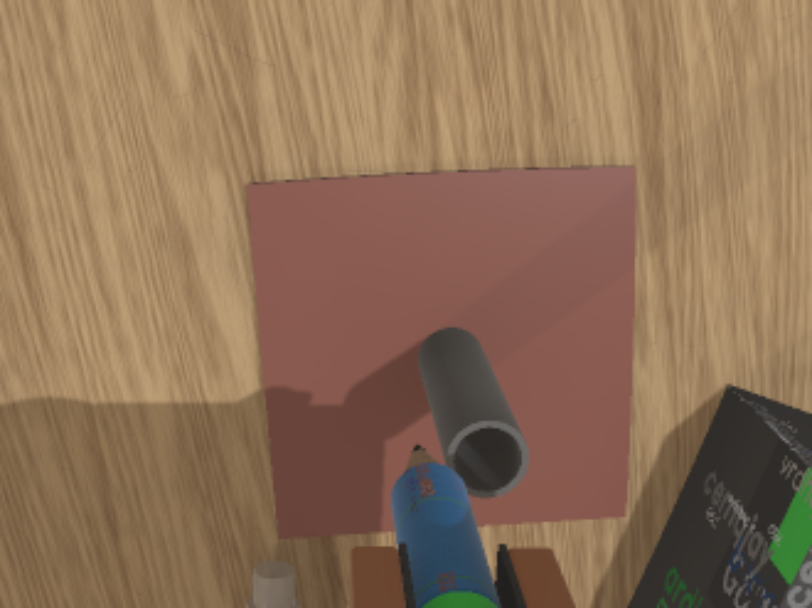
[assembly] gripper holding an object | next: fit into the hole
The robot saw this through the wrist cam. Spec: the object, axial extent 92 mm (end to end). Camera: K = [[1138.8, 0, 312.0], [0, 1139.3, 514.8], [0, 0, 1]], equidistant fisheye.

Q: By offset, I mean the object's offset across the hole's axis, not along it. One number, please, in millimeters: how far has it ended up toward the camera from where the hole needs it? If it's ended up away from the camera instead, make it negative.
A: +10.6 mm
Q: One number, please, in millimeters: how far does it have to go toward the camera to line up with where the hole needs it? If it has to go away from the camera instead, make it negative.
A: -10.6 mm
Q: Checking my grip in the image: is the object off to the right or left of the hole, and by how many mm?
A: Left, 14.6 mm
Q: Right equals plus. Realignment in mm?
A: 14.6 mm
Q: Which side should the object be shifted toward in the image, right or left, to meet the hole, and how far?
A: Right, 14.6 mm
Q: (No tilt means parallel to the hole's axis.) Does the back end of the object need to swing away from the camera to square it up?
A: Yes
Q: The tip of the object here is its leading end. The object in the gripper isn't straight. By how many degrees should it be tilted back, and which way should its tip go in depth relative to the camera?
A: 2°, tip toward the camera
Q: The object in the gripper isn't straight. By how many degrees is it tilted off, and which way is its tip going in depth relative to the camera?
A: 2°, tip away from the camera
